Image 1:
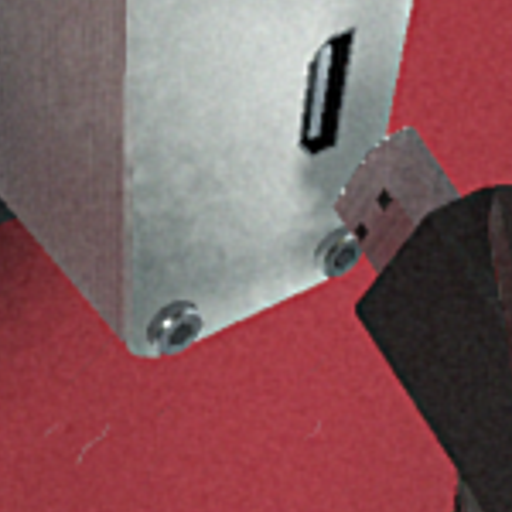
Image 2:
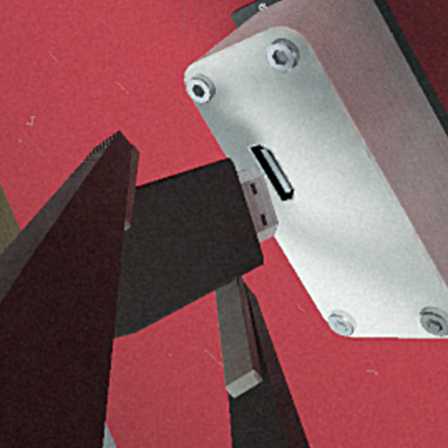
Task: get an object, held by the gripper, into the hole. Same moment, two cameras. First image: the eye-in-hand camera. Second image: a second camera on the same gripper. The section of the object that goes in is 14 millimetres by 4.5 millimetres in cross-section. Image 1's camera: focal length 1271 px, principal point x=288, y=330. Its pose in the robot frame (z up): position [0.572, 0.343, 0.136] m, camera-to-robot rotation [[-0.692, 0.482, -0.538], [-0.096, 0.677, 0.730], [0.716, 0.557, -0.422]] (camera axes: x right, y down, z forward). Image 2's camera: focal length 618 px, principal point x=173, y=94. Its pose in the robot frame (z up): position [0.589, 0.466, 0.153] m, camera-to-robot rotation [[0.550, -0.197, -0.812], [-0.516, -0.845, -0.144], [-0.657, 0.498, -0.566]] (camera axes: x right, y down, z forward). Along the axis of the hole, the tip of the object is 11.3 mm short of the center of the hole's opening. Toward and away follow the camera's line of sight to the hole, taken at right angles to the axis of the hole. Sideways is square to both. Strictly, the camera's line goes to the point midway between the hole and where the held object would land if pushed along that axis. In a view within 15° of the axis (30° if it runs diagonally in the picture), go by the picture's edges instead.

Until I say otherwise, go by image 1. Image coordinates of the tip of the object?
x=366, y=171
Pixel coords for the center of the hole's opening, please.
x=324, y=97
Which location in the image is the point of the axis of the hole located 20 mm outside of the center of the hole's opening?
x=455, y=211
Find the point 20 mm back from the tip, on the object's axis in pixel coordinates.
x=482, y=345
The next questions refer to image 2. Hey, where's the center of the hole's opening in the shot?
x=274, y=172
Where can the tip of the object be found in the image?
x=263, y=200
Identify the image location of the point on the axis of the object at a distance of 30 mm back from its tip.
x=154, y=246
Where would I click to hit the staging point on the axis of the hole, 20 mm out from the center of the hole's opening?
x=228, y=228
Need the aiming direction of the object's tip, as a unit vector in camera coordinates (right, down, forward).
[0.71, -0.13, 0.70]
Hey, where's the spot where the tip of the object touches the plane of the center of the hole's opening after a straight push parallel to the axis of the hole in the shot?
x=288, y=169
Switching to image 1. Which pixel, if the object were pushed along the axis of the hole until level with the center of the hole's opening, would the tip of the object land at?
x=295, y=107
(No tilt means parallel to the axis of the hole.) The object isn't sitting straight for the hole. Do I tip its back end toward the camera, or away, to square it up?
Toward
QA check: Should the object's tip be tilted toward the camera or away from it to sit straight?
The tip should be tilted 16° away from the camera.
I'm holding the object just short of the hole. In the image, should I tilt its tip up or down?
Down
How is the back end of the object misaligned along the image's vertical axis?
Tilted down
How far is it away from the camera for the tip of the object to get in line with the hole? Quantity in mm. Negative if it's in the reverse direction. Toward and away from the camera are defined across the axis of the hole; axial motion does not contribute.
+3
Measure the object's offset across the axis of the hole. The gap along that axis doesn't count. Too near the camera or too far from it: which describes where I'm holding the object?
Too near the camera.
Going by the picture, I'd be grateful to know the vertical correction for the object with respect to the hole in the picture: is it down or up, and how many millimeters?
Up, 3 mm
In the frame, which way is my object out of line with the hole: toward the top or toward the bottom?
bottom
